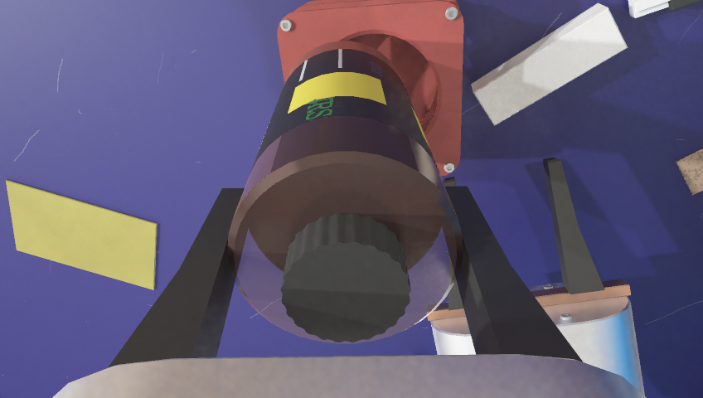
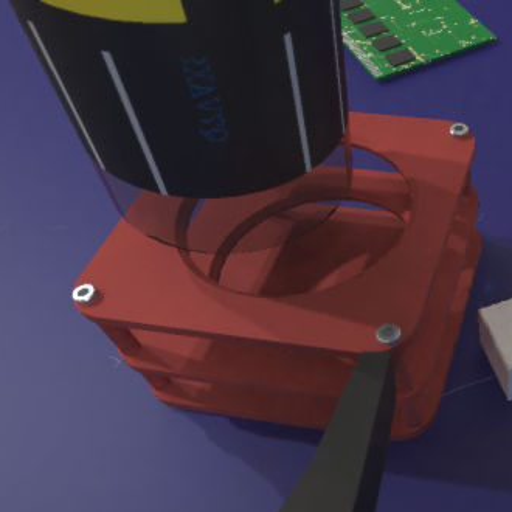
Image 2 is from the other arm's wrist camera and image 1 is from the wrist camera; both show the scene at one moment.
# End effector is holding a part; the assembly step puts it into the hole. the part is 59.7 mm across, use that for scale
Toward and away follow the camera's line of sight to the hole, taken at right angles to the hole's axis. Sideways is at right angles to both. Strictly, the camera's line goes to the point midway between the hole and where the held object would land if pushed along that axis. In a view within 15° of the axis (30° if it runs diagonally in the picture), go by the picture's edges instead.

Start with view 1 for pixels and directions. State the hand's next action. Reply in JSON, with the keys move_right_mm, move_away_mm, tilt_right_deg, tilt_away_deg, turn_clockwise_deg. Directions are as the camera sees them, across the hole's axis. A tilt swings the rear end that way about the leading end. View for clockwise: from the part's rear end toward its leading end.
{"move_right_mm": 13.3, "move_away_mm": -5.7, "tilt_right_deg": -8, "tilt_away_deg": 3, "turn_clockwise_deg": 0}
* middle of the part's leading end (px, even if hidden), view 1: (344, 103)
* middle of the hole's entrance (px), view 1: (375, 97)
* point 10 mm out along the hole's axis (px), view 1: (373, 104)
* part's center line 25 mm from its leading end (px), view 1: (344, 121)
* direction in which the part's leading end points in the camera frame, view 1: [-0.01, -0.50, 0.87]
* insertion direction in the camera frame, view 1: [0.14, -0.50, 0.86]
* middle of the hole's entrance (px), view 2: (298, 205)
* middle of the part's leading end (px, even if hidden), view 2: (236, 172)
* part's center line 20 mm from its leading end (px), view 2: (217, 105)
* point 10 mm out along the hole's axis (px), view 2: (286, 175)
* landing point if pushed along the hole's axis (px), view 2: (248, 199)
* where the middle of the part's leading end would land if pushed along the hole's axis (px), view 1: (346, 98)
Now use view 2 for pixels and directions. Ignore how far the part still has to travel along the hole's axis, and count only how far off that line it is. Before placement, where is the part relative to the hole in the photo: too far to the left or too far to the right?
It's too far to the left.
